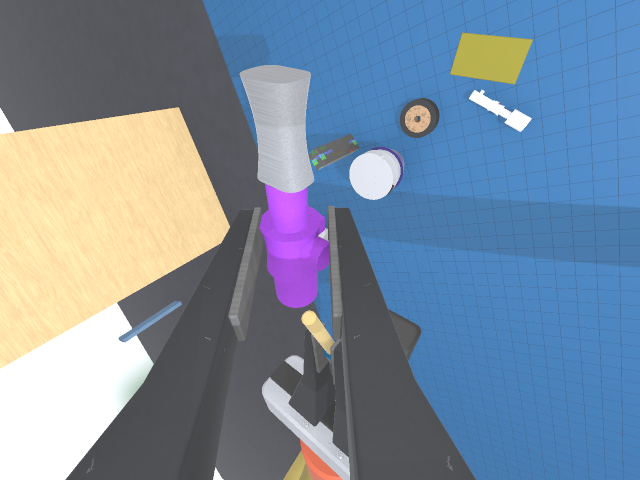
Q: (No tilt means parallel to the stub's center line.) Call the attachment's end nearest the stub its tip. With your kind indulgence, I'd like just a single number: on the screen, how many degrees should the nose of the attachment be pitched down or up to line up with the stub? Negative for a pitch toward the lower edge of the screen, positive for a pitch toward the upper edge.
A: +11.6°
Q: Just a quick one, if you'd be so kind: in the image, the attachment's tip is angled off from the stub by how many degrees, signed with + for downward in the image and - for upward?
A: +11.6°
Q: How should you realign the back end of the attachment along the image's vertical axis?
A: Tilt it down
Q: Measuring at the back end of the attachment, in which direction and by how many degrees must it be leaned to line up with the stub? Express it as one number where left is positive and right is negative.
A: +13.5°
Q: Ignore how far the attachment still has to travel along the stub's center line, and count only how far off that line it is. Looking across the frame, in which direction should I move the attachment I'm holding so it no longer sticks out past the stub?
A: To the left.
